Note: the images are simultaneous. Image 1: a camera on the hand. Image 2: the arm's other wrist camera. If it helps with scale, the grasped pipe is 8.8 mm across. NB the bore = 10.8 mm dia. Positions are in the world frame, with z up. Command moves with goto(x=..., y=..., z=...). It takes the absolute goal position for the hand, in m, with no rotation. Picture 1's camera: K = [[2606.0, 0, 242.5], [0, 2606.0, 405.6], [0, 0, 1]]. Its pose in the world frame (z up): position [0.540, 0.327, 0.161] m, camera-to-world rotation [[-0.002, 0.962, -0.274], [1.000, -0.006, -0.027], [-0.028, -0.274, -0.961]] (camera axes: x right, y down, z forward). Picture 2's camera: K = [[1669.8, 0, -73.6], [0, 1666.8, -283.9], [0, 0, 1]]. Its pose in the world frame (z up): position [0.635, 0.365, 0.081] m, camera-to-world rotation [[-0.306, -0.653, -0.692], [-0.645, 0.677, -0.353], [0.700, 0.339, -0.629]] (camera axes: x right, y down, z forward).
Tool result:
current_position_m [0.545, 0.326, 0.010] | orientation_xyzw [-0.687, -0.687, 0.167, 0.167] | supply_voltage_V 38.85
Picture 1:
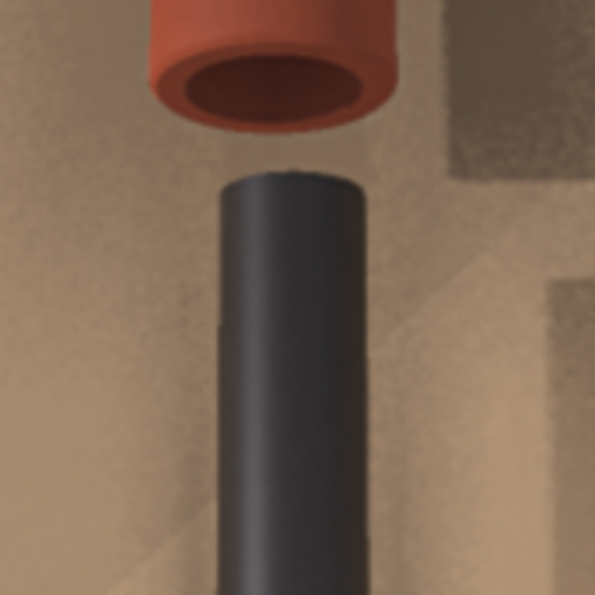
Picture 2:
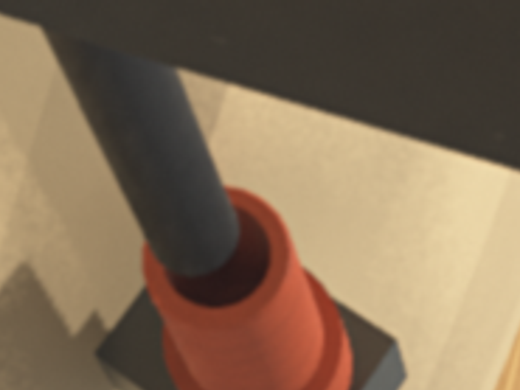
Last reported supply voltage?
38.85 V

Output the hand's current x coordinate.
0.545

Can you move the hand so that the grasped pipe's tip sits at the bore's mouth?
goto(x=0.538, y=0.325, z=0.010)

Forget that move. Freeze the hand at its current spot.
goto(x=0.545, y=0.326, z=0.010)
